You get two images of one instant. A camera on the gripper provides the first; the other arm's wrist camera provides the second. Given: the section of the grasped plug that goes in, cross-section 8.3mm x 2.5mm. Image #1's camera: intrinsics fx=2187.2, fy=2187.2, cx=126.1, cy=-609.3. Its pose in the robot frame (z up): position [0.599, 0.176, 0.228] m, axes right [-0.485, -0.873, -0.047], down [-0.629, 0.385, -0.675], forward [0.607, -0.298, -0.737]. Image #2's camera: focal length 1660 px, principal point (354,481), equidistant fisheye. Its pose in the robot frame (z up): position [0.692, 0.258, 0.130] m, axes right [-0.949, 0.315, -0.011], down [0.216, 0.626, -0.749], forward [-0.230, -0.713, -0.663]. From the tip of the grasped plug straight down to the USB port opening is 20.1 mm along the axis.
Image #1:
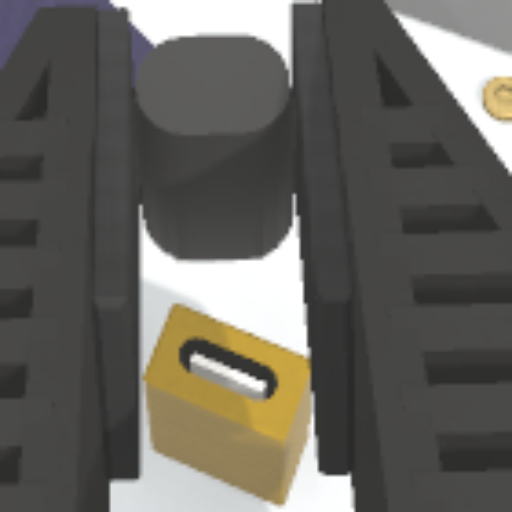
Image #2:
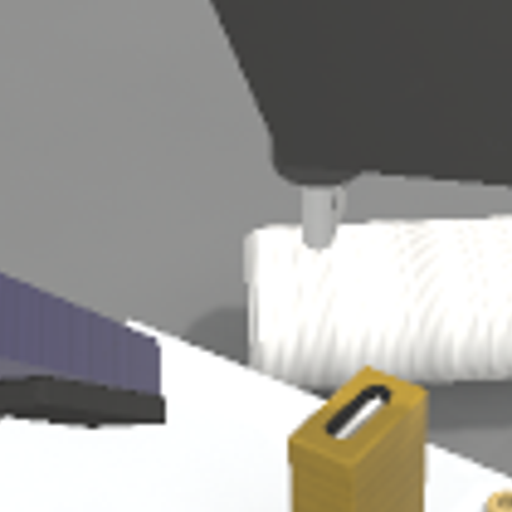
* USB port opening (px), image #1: (227,368)
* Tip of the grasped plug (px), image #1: (219,246)
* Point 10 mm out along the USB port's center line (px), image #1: (226,326)
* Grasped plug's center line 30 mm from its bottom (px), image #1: (212,84)
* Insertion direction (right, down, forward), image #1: [0.05, 0.67, 0.74]
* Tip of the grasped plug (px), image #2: (324,225)
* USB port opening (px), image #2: (358,411)
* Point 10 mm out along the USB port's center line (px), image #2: (357,322)
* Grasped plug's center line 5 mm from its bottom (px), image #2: (324,174)
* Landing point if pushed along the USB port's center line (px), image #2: (329,410)
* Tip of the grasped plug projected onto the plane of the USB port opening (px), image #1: (223,336)
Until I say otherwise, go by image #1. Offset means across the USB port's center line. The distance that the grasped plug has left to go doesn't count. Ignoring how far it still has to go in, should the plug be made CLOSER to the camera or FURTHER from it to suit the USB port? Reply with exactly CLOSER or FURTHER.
CLOSER
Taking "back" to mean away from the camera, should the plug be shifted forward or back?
forward
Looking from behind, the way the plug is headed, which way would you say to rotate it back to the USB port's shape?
Clockwise.
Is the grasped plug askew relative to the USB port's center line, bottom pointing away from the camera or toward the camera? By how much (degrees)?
Away, 0.8 degrees
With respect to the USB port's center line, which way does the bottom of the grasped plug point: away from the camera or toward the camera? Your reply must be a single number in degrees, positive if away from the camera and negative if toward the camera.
0.8
